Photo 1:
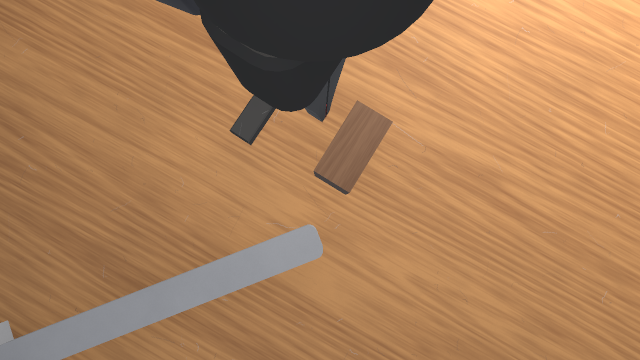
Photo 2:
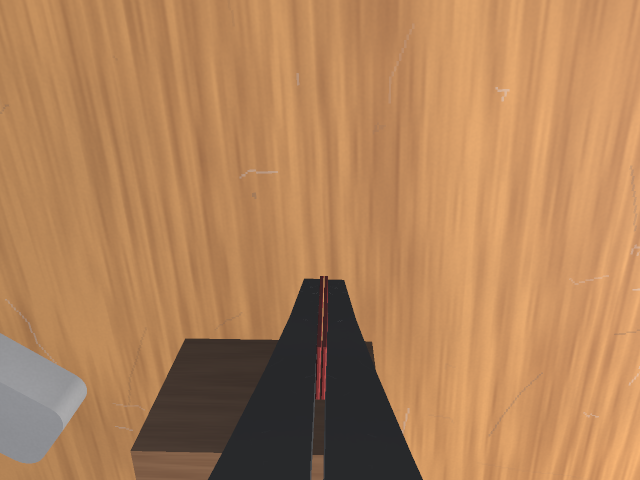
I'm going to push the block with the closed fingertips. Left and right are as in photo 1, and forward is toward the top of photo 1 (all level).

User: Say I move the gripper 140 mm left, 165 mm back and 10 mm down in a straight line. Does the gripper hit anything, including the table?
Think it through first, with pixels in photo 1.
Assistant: Path of the gripper's tip: (318, 112) to (127, 338)
Height above the table: 12 mm to 3 mm
After 137 mm, a finger hits the wrench at (196, 268).
Answer: Yes.
